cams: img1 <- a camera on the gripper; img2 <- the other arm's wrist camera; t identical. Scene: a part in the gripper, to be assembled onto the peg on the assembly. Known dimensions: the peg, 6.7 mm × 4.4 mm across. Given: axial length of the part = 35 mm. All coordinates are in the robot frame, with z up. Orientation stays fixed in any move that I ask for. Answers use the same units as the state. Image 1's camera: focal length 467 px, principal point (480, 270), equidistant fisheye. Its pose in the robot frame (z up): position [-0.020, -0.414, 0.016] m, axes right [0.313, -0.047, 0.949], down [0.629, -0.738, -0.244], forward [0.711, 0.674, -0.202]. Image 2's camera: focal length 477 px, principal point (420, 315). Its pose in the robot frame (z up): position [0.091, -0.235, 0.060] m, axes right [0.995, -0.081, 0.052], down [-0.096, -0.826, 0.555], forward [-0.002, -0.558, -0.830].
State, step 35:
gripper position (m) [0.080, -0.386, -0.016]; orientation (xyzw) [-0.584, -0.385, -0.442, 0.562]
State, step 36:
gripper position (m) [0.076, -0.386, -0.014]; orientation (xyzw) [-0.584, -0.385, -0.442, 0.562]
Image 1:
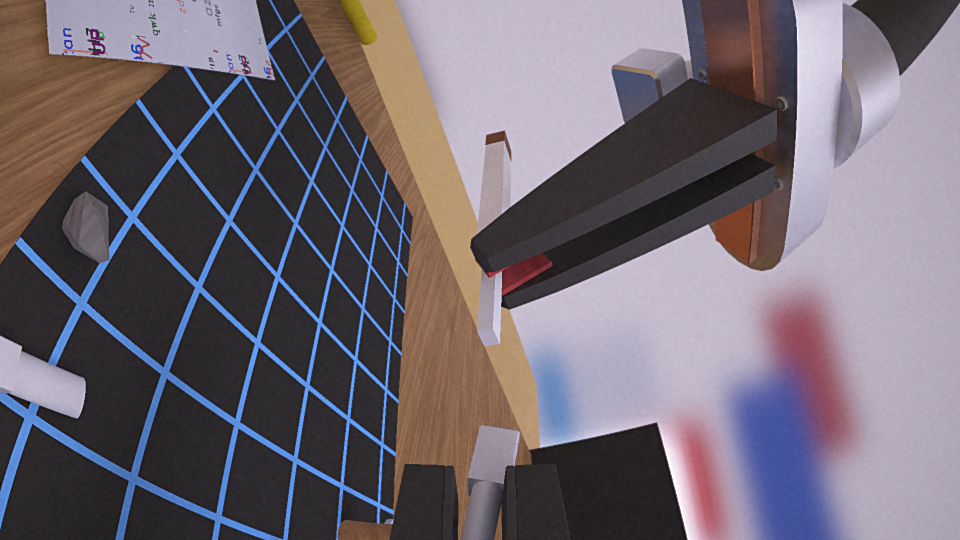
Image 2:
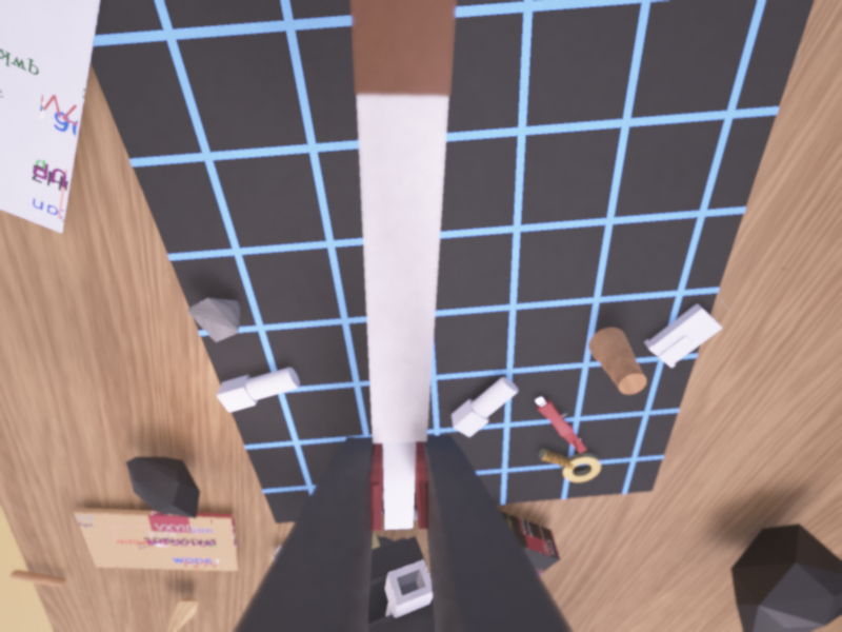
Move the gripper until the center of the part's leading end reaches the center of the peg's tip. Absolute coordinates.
[0.076, -0.357, -0.015]

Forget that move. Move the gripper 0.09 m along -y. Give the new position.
[0.076, -0.476, -0.014]
